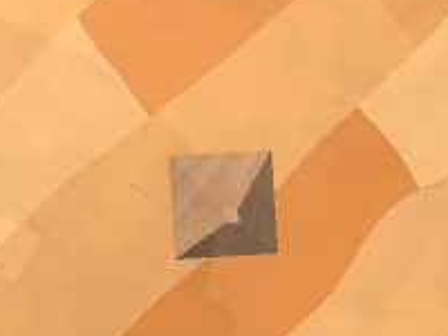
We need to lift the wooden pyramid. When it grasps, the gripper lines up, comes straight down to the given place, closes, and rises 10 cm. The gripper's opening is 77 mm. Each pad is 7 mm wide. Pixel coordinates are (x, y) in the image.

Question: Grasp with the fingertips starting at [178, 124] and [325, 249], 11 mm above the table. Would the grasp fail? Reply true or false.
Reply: true
